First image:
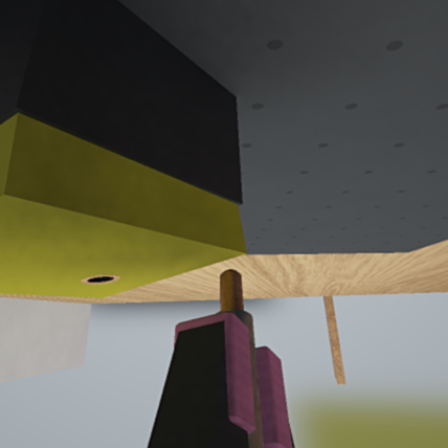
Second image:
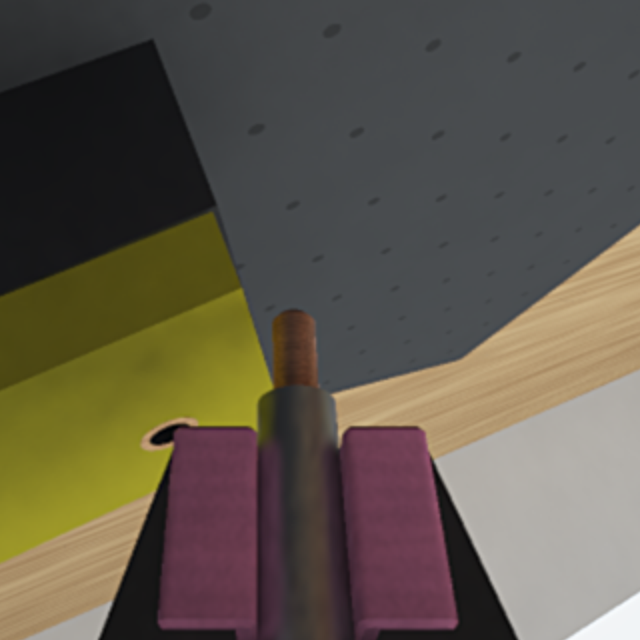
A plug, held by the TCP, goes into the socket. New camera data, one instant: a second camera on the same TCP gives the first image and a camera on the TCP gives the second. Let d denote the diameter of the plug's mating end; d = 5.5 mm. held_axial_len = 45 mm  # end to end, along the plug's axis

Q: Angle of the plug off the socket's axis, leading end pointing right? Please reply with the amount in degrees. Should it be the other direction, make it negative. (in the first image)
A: 9
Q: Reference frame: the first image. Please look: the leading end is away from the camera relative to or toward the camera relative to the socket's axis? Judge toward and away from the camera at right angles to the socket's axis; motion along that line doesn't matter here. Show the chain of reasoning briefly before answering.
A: The first image: leading end at (230, 273), socket at (100, 279)
The second image: leading end at (293, 317), socket at (169, 434)
Let g be the gap along the axis, d the offset away from the first image's camera, and s the offset to the right in the first image
s ≈ 31.2 mm
In the first image it looks 1.4 mm out along the axis: 0.98 g + 0.2 d - 0.03 s = 1.4
In the second image it looks 18.8 mm across the axis (right is positive): 0.84 d + 0.54 s = 18.8
Solving: g = 1.9 mm, d = 2.3 mm
=> away
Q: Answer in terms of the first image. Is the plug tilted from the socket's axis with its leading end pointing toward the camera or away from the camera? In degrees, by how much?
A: away, 18°
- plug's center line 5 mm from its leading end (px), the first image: (231, 292)
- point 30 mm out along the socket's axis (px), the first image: (97, 444)
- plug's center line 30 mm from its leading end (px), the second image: (304, 605)
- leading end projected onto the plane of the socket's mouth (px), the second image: (287, 303)
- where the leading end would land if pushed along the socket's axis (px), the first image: (229, 264)
